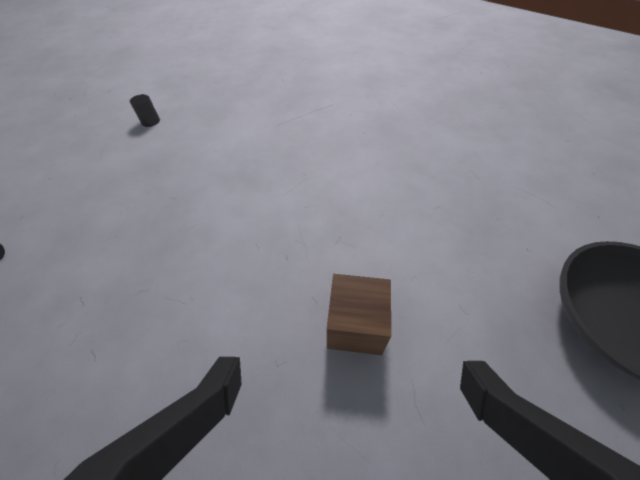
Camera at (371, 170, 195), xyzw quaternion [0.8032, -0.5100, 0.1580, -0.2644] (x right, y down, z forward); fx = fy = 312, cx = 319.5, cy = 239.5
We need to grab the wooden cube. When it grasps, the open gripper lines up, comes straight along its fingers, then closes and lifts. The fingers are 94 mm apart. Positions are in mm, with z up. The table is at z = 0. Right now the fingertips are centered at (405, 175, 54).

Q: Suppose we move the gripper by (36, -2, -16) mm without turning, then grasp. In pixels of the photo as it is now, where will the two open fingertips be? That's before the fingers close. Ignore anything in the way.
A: (288, 315) and (467, 317)

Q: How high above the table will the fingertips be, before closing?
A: 37 mm

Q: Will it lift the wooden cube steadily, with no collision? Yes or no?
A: Yes
